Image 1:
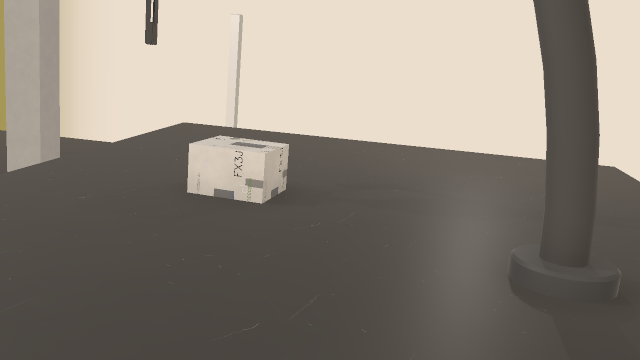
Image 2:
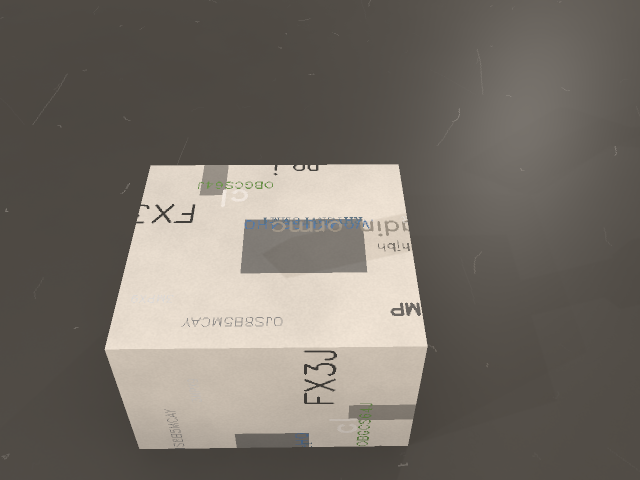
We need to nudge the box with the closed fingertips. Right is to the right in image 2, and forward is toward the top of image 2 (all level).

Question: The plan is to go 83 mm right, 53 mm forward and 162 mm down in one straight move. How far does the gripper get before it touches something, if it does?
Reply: About 128 mm
